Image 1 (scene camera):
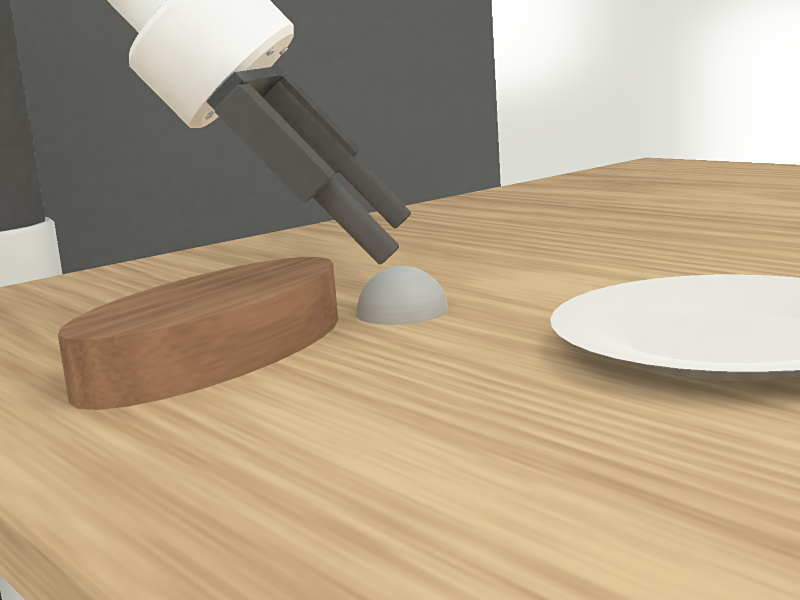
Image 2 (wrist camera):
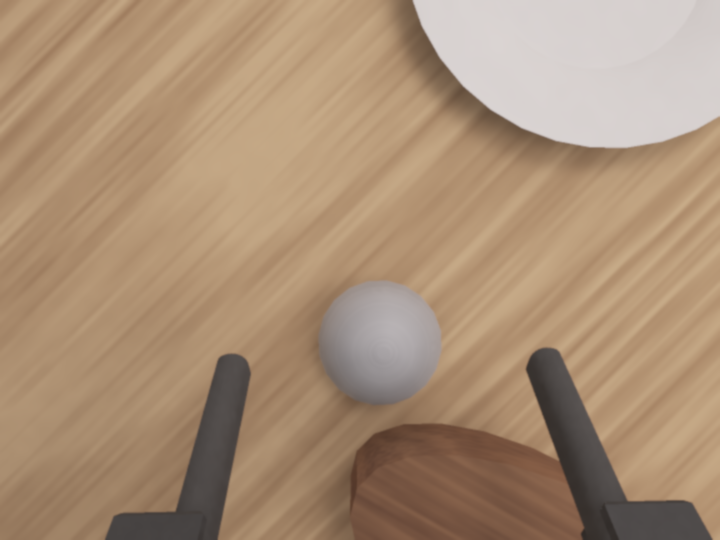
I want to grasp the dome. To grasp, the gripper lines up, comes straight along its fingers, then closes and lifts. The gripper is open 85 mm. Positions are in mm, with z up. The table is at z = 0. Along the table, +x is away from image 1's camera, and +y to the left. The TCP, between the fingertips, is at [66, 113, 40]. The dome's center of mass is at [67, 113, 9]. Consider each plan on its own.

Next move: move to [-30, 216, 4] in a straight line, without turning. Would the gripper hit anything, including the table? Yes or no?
Yes

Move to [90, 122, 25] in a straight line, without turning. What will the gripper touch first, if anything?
Nothing

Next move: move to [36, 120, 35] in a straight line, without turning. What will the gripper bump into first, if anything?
Nothing
